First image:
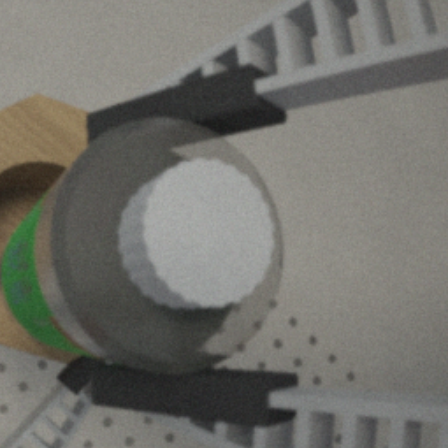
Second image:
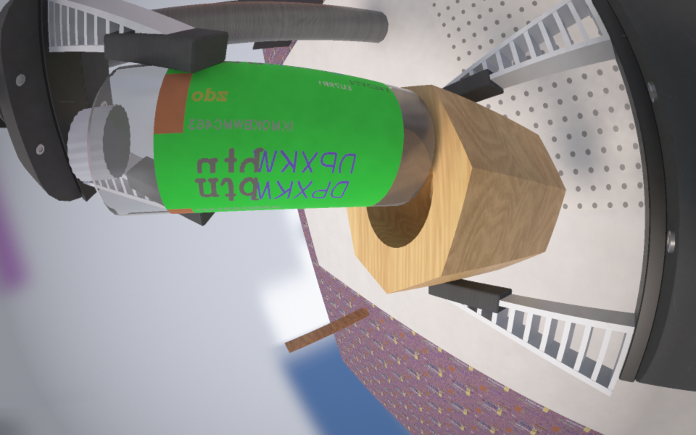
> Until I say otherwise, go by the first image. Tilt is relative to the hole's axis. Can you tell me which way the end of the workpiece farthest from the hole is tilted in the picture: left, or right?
Left
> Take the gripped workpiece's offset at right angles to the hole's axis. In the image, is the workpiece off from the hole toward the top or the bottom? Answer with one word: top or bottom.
bottom
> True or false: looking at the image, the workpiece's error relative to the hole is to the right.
True
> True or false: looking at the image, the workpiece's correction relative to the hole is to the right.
False
